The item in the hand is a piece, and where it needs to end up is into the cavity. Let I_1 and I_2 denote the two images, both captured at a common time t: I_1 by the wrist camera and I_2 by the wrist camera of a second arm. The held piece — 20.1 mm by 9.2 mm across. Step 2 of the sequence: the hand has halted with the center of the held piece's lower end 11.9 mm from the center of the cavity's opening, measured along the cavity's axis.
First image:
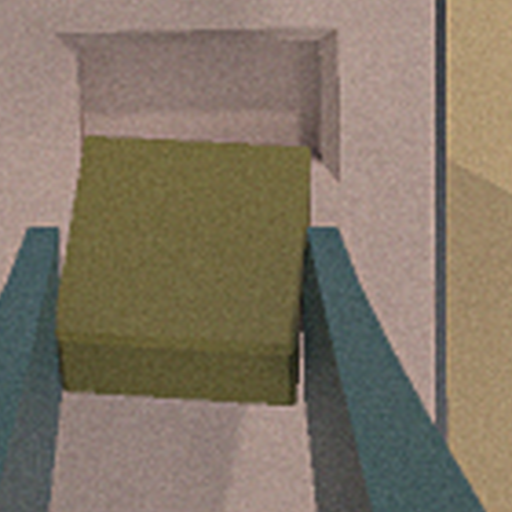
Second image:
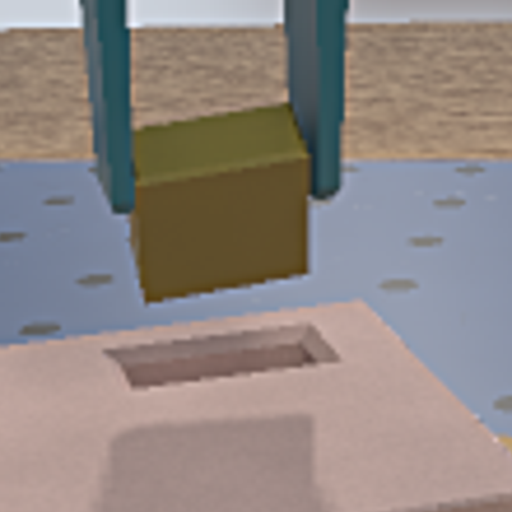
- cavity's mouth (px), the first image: (198, 110)
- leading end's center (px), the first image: (200, 167)
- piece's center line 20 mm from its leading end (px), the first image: (177, 357)
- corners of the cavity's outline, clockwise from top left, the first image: (74, 51), (319, 45), (321, 168), (80, 173)
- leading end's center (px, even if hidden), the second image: (220, 264)
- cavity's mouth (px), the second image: (220, 355)
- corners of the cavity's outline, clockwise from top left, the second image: (119, 352), (300, 328), (324, 358), (135, 384)
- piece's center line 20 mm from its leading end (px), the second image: (214, 149)
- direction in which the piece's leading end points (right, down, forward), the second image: [0.01, 0.73, 0.69]
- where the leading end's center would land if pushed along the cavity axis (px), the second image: (226, 358)
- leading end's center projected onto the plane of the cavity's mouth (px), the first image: (203, 125)

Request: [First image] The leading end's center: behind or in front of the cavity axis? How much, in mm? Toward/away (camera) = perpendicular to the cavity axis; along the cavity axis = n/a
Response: behind, 1.5 mm

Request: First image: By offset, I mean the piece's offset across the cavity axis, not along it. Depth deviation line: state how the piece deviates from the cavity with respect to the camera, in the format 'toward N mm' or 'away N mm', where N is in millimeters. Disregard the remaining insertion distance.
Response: away 1.5 mm

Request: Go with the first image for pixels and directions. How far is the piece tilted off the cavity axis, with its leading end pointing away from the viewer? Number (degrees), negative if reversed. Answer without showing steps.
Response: -33

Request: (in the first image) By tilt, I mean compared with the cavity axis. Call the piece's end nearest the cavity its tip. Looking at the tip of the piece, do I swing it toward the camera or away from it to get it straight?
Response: Away

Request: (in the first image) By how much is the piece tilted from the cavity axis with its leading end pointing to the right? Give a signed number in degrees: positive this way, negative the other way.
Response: 2

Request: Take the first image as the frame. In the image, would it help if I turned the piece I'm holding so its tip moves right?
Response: No

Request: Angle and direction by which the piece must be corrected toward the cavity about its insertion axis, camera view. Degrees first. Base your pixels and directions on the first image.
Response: 2° counterclockwise
